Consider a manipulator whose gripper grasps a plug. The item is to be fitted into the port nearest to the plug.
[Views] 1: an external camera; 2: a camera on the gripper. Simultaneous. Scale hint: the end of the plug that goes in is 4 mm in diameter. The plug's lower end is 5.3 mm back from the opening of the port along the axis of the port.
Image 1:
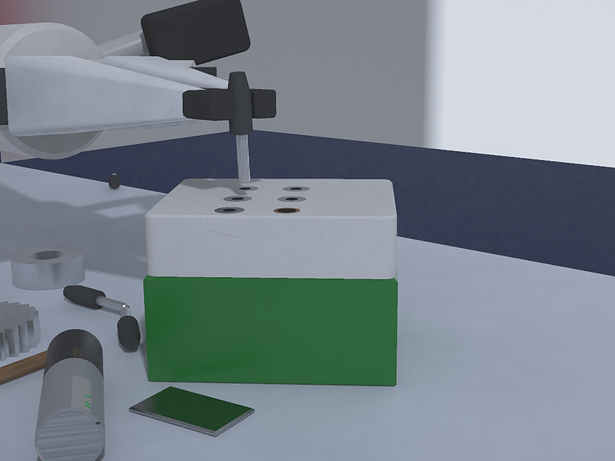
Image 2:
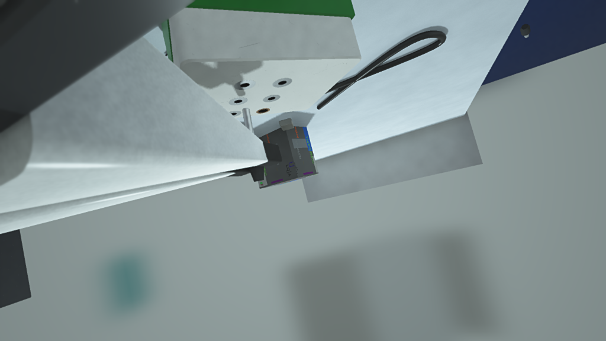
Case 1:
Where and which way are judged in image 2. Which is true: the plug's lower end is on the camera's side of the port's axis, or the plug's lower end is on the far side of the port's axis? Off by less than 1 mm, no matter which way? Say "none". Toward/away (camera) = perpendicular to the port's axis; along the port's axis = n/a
camera's side
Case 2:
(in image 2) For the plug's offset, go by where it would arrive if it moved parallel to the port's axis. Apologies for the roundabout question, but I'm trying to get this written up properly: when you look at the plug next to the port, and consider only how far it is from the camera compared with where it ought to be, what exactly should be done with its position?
Move it farther from the camera
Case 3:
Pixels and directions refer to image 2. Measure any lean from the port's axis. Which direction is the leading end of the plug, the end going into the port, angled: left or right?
right
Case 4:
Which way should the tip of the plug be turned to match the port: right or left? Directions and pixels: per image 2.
Left
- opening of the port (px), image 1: (237, 198)
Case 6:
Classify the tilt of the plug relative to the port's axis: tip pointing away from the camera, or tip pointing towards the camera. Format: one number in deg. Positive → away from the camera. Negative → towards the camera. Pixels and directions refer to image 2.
-6
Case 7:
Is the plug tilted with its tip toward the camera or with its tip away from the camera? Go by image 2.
It's tilted 6° with its tip toward the camera.
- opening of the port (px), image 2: (238, 101)
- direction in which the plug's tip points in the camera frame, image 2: [-0.18, -0.98, -0.03]
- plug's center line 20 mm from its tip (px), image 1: (240, 126)
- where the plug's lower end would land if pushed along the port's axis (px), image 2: (243, 98)
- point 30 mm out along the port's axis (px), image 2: (251, 155)
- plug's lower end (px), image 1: (244, 182)
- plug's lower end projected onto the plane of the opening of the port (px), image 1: (245, 197)
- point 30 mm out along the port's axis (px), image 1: (235, 112)
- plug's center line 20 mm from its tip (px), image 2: (252, 146)
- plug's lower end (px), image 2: (245, 108)
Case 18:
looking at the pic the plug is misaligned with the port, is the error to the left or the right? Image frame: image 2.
to the right
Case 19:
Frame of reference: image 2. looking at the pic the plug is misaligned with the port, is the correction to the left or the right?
to the left
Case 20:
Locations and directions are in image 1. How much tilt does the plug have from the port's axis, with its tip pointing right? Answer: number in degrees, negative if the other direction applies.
2
